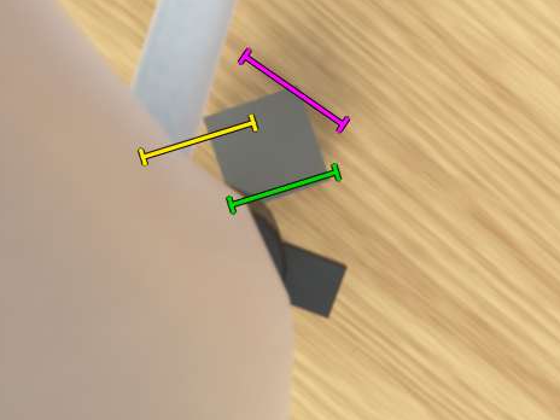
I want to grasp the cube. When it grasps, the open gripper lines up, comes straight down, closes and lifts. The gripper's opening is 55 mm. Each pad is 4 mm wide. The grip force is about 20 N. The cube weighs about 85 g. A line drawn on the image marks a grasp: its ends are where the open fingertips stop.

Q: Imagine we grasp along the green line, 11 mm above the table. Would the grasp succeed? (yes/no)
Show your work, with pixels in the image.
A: Open fingertips: (231, 205) and (336, 172)
Way in: clear.
The fingers overlap it by 35 mm from their tips.
Width at the pads: 45 mm
Once gripped, the pads press on it head-on.
Weight: about 85 g
Center of mass: (265, 147), 23 mm horizontally from the middle of where it's gripped
The pads can hold that.
Answer: yes
